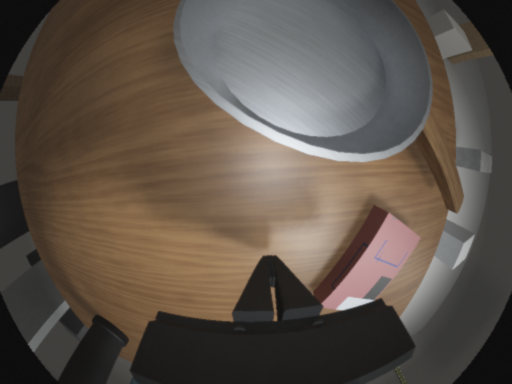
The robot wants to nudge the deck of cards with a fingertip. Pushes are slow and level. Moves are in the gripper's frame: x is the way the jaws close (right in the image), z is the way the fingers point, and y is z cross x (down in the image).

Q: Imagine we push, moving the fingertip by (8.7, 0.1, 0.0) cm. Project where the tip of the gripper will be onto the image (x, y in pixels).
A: (371, 249)

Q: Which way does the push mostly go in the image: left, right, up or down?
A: right

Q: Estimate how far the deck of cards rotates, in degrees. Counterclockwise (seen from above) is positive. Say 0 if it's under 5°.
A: -20

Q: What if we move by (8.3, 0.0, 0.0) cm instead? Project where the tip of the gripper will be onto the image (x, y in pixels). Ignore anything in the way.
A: (368, 248)

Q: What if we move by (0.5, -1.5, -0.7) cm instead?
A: (279, 250)

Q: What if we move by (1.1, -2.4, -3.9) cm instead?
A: (301, 276)
